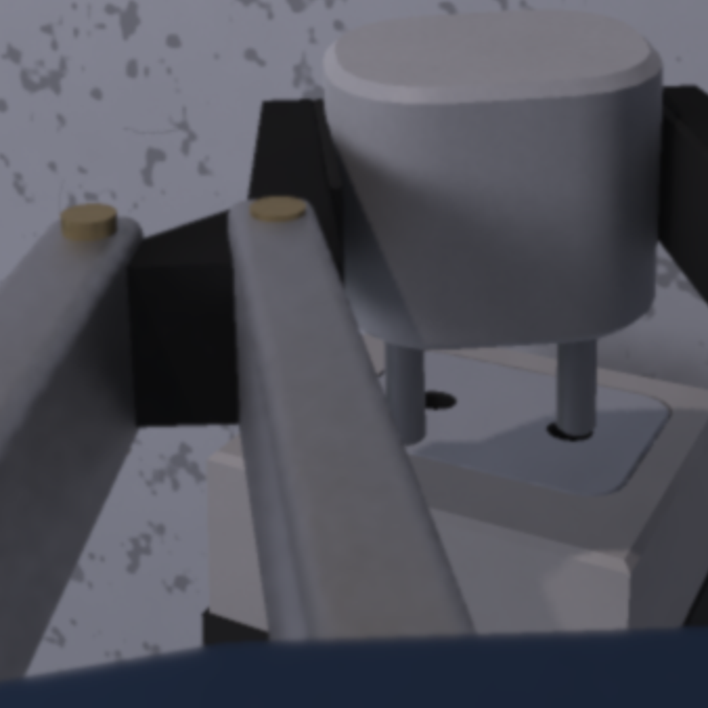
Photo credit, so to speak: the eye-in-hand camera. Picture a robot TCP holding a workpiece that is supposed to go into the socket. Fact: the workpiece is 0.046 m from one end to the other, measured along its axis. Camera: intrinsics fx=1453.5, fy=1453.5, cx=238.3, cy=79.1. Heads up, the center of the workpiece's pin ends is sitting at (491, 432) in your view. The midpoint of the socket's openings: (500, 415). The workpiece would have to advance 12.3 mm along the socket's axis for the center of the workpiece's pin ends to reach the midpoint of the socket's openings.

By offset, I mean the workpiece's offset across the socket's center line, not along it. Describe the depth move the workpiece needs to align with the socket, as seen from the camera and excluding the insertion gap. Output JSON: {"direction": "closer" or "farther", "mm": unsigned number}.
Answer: {"direction": "farther", "mm": 30}

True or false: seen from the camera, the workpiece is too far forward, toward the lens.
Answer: True

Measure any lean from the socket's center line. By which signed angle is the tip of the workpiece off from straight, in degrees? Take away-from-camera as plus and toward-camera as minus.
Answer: +7°

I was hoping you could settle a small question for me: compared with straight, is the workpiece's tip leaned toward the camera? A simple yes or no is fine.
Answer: No

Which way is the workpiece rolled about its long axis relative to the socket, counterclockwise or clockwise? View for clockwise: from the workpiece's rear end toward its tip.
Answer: Counterclockwise

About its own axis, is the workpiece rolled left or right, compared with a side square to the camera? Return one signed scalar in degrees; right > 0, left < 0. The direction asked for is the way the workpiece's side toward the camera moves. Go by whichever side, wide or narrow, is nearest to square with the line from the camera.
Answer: +9

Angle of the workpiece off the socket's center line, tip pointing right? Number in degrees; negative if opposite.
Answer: +2

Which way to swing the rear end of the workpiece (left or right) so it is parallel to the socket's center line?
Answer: Right
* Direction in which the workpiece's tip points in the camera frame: [0.06, 0.94, 0.33]
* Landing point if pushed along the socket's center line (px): (488, 531)
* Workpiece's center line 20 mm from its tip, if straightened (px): (495, 263)
